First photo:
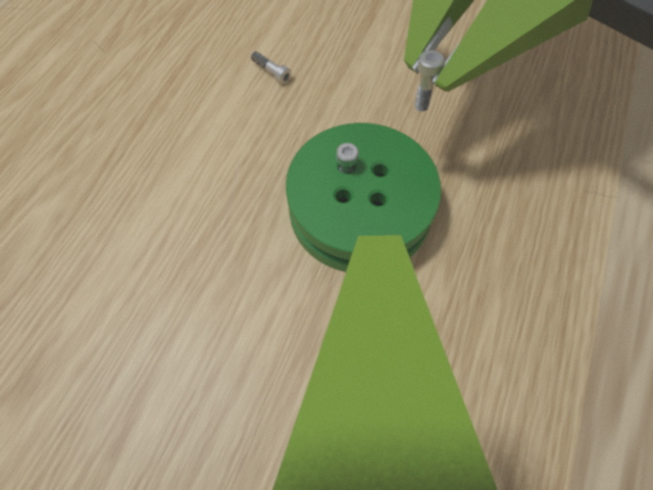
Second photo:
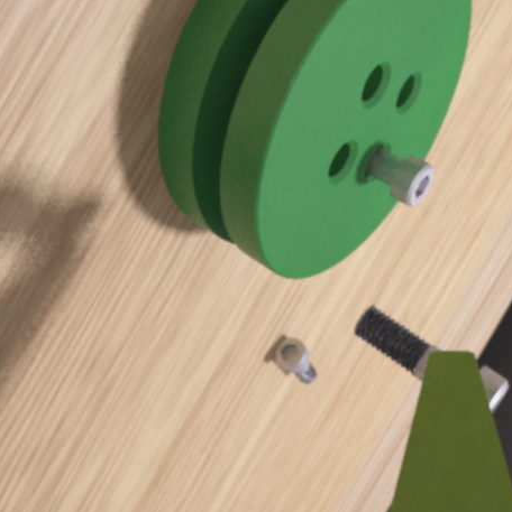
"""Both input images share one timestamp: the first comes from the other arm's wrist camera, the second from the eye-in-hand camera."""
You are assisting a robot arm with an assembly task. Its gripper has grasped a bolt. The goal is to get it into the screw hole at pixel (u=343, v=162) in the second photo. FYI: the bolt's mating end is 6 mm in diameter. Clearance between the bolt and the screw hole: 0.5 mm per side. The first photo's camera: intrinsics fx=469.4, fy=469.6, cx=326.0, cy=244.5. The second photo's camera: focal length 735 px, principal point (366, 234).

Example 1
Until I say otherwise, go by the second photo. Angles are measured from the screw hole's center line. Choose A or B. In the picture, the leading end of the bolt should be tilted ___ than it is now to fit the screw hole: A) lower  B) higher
A
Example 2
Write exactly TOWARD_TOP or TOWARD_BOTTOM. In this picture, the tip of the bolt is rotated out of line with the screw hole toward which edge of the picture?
TOWARD_TOP
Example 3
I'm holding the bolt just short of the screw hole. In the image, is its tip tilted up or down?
Up
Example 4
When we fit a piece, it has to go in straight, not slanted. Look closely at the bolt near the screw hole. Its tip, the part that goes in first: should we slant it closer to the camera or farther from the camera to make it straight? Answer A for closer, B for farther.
B
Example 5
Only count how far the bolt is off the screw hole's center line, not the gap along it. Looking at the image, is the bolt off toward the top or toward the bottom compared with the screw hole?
It's off toward the bottom of the image.
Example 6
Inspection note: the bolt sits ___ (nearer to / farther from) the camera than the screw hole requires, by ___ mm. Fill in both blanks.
Nearer to, 7.8 mm
